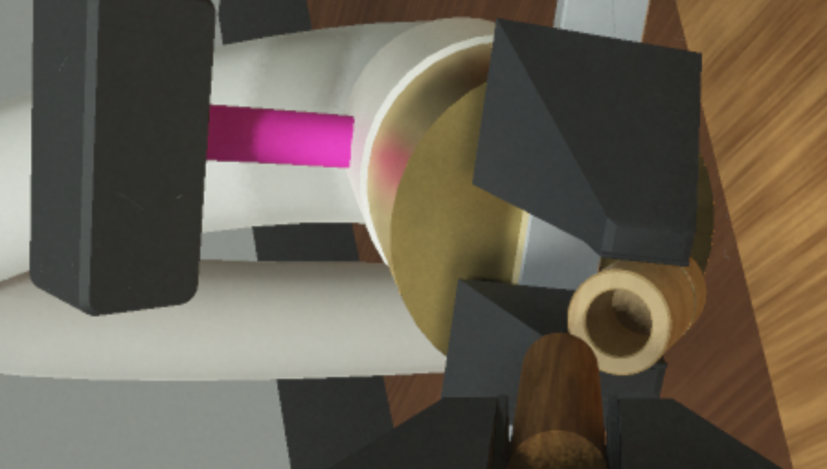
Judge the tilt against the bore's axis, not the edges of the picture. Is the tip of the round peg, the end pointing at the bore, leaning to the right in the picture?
No
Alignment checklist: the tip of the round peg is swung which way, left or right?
left
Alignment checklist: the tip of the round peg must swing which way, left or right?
right
